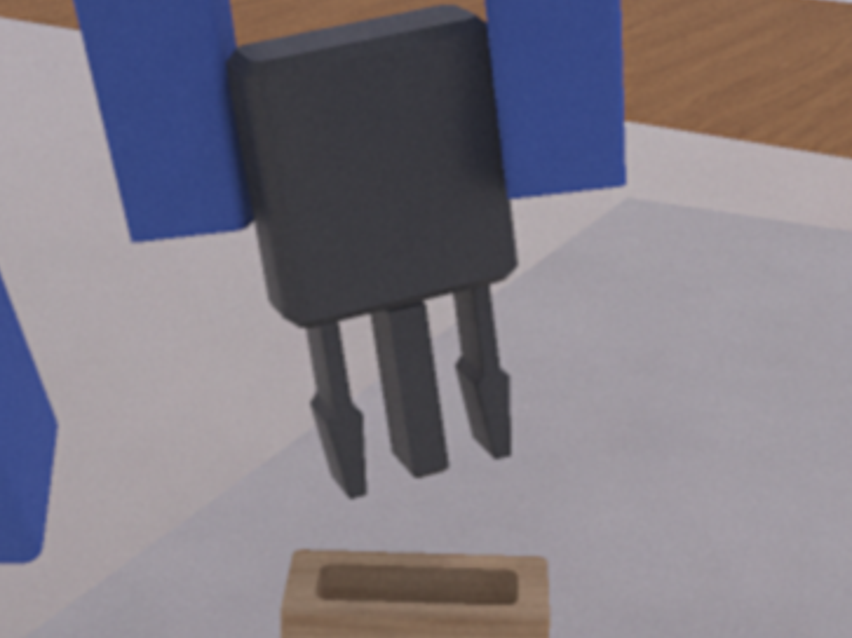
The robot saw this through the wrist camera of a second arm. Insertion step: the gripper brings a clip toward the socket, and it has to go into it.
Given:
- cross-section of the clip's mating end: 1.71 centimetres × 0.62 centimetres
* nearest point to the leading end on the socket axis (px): [419, 485]
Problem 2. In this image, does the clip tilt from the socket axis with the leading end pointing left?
no
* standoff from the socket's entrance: 9.8 mm
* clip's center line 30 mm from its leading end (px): [372, 140]
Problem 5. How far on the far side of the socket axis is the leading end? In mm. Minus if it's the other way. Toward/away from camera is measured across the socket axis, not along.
4.3
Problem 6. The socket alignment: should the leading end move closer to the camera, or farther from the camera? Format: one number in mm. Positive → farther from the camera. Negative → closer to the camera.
-4.3
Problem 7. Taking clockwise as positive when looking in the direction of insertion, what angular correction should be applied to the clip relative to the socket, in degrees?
21°
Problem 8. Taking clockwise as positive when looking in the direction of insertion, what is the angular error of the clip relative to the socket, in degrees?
-21°
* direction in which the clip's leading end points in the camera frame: [0.12, 0.90, 0.42]
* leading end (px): [421, 465]
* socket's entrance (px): [417, 584]
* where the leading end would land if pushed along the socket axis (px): [419, 562]
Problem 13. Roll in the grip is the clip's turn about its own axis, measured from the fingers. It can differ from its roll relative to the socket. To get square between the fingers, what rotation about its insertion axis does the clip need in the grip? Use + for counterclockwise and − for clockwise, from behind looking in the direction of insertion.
-21°
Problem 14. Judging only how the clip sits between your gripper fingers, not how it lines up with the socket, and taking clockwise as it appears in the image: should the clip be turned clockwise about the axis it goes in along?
Yes
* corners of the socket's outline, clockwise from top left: [320, 563], [518, 569], [518, 606], [313, 600]
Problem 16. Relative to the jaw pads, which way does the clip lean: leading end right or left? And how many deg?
0°
